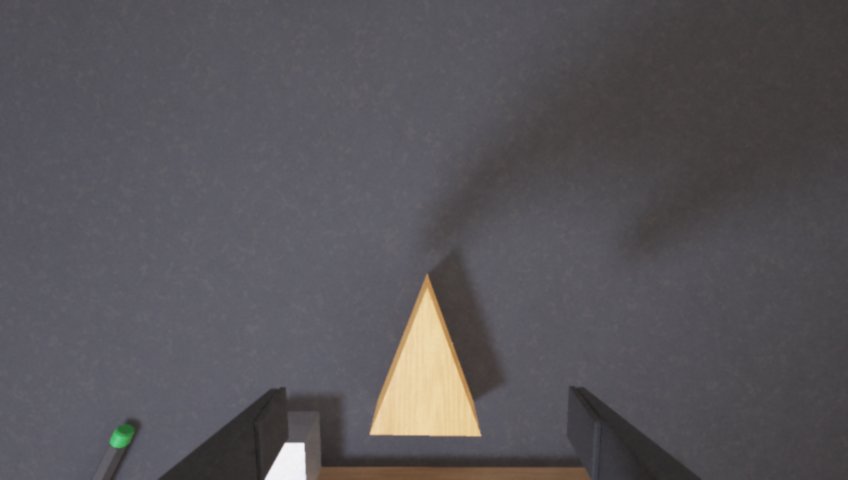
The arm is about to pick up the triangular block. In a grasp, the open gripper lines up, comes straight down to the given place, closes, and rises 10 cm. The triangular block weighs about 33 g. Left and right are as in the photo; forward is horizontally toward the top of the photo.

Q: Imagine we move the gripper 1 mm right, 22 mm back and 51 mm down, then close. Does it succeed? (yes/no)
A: no

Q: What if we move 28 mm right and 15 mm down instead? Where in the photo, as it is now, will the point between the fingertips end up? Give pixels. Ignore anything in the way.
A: (506, 388)

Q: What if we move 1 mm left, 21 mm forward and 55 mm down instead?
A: (424, 298)

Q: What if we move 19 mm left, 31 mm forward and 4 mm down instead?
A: (366, 313)
